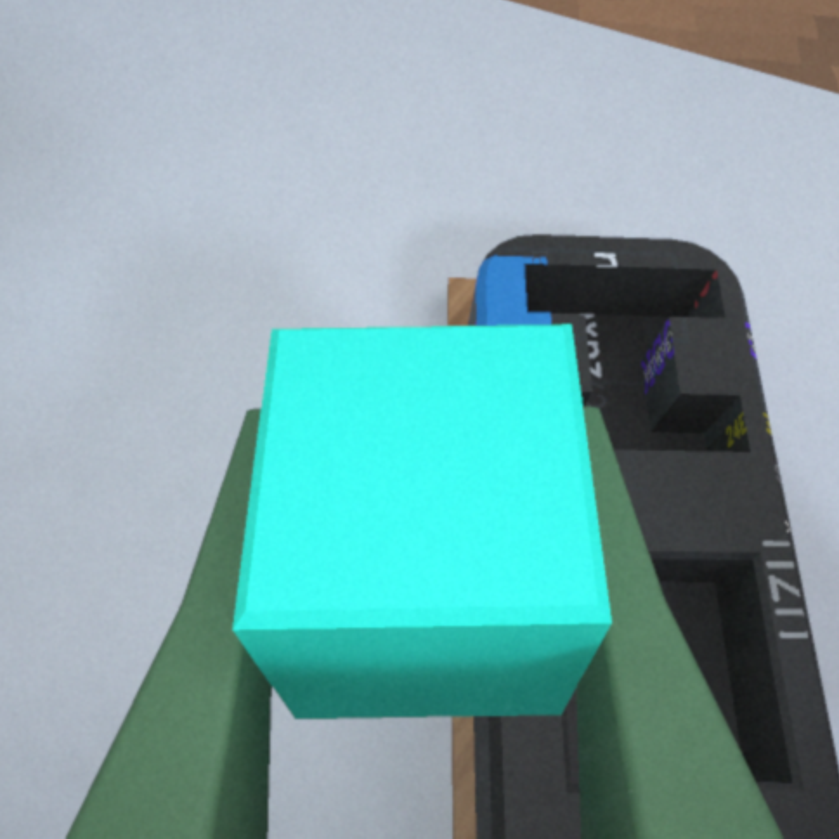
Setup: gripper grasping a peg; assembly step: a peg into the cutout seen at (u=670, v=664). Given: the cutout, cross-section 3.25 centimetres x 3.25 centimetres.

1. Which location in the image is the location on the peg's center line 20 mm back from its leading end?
(425, 530)
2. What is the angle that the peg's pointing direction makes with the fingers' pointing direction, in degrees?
97°
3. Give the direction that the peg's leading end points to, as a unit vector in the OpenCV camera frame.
[0.00, 0.57, 0.82]
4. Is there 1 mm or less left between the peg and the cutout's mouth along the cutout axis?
no
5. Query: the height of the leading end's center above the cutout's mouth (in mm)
16.9 mm
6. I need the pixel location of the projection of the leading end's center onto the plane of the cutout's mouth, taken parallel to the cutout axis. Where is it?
(422, 613)
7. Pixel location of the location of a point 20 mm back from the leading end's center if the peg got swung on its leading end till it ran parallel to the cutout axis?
(436, 554)
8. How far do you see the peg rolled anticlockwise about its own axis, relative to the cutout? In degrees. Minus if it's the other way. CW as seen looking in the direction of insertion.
0
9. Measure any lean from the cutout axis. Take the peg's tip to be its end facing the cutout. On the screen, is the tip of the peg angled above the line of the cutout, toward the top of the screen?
No
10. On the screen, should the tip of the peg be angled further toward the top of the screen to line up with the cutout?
Yes
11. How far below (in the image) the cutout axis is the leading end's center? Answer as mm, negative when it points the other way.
-7.0
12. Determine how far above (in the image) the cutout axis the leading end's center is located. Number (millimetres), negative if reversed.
7.0
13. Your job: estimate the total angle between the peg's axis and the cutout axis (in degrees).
9°
